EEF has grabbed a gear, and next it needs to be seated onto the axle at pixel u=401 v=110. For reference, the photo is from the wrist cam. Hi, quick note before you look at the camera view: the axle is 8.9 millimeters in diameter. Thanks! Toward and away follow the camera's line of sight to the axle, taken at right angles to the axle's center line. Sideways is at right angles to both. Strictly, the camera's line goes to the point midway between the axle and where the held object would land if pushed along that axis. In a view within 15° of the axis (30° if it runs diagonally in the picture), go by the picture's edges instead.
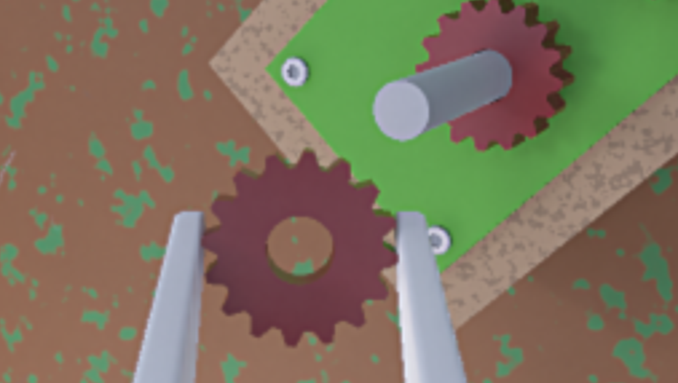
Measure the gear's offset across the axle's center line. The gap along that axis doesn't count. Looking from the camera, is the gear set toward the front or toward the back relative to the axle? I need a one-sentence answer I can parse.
It is set toward the back.

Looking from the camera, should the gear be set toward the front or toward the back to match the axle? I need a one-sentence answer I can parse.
It should be set toward the front.

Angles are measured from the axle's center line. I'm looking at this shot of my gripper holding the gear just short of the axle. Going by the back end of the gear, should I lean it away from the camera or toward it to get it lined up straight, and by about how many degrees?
Away from the camera, 28.0°

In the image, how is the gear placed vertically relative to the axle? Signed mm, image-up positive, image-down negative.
-11.1 mm

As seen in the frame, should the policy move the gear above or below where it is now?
Above
